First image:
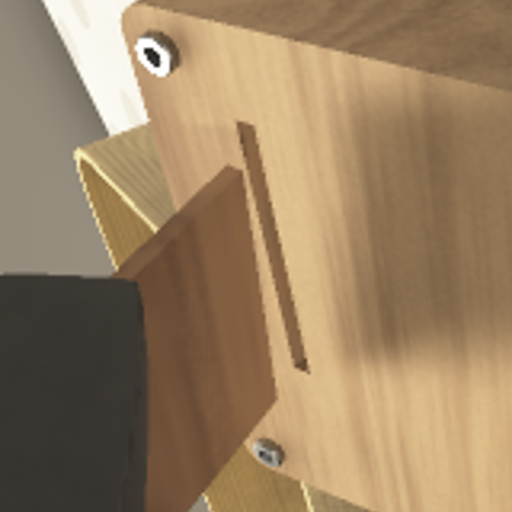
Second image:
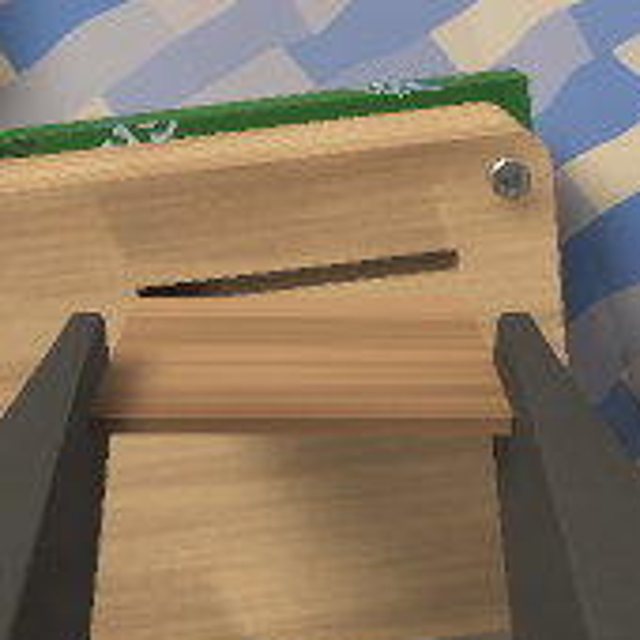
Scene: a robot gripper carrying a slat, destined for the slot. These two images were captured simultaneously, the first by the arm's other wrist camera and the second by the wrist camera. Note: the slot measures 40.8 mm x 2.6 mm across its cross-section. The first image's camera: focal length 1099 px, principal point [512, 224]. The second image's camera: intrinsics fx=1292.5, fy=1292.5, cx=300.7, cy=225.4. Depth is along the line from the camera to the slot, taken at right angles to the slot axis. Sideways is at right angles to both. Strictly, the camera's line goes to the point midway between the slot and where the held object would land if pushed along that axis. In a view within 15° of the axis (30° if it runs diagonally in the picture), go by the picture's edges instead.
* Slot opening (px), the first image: [276, 258]
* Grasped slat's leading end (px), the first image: [255, 293]
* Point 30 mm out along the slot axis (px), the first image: [108, 428]
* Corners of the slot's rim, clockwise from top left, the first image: [235, 119], [254, 125], [310, 373], [294, 367]
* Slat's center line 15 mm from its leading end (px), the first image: [177, 380]
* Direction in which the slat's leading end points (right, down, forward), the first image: [0.43, -0.61, 0.67]
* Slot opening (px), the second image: [297, 278]
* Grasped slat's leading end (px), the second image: [301, 305]
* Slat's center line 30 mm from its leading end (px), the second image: [301, 401]
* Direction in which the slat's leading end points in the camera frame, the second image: [0.00, -0.26, 0.97]
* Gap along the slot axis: 6.3 mm
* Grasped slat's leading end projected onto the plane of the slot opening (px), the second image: [299, 290]
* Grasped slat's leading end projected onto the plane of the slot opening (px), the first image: [286, 261]

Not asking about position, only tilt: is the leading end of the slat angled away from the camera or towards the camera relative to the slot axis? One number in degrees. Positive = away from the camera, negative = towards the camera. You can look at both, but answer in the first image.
-1

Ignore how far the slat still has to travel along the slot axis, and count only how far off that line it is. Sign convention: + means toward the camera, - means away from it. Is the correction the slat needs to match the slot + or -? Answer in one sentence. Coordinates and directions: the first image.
The correction is -.

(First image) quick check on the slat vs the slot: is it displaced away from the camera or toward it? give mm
toward the camera, 1.1 mm

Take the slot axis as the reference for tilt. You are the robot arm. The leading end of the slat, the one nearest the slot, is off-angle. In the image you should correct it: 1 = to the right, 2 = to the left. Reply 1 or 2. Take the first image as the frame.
1

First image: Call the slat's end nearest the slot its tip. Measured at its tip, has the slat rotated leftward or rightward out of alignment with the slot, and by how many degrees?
Leftward, 2°

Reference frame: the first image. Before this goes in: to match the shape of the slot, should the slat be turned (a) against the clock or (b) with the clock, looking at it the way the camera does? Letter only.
a

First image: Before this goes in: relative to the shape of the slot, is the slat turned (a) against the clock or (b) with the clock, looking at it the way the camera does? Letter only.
b

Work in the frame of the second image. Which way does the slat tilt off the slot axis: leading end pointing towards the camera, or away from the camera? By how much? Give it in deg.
Towards, 1°
